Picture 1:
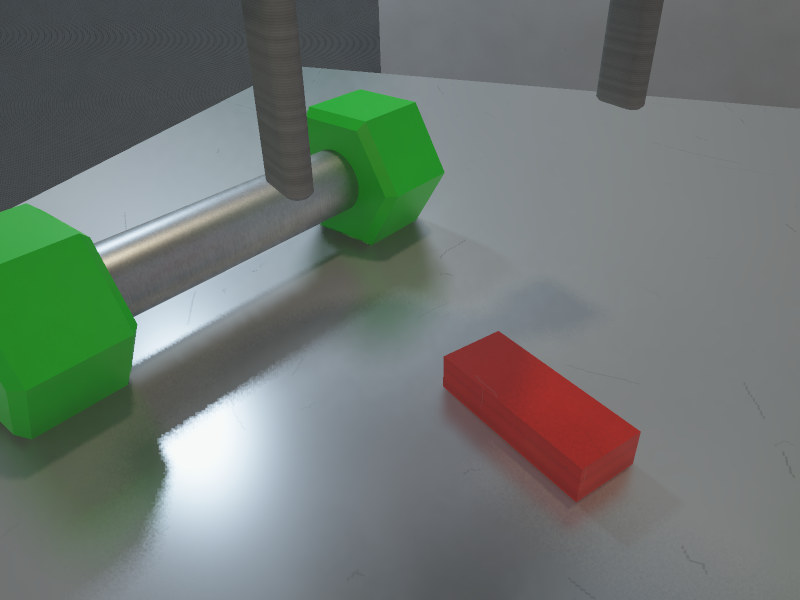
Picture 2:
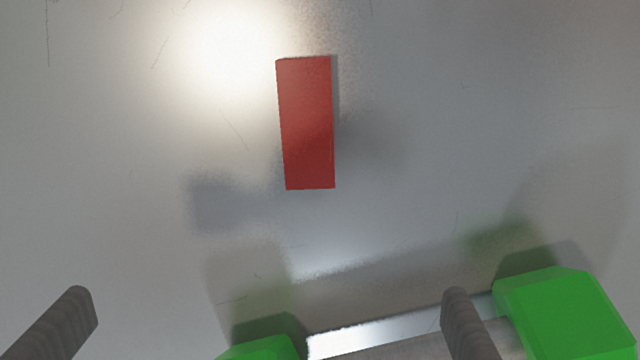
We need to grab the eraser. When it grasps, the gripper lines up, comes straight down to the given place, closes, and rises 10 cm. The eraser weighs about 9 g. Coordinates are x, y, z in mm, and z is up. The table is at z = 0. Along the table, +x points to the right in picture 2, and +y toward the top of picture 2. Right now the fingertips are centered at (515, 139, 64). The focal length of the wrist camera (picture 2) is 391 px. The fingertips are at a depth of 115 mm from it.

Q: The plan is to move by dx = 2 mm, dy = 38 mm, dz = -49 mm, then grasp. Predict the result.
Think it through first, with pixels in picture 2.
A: Open fingertips: (151, 139) and (420, 137)
Their height above the table: 15 mm
Way in: clear.
Between the pads: nothing. They close 4 mm short of it.
Answer: The fingers miss it, and close on air.
